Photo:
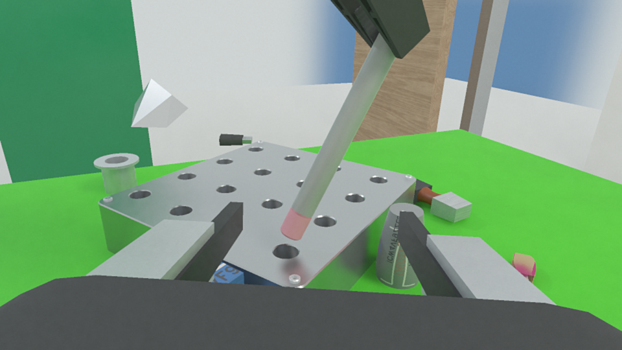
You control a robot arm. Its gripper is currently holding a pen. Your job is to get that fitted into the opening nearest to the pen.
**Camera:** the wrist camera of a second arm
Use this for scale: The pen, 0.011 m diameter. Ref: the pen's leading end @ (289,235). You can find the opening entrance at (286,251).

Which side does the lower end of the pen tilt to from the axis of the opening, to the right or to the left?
Left

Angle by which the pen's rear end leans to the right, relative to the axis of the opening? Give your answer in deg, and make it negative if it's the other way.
25

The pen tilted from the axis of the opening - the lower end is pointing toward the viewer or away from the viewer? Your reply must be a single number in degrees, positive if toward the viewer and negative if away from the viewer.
9

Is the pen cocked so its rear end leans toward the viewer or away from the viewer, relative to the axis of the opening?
Away

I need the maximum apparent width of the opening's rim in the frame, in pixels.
26 px

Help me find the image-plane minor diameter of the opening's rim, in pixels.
14 px

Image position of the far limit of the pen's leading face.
(289,231)

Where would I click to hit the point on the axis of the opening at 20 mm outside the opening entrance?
(286,213)

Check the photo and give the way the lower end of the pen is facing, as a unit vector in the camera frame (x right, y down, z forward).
[-0.45, 0.87, 0.19]

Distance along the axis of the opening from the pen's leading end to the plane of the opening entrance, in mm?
8.0 mm

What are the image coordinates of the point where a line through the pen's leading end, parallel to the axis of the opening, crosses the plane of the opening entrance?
(289,249)

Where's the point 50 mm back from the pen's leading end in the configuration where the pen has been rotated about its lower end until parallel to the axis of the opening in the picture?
(290,131)
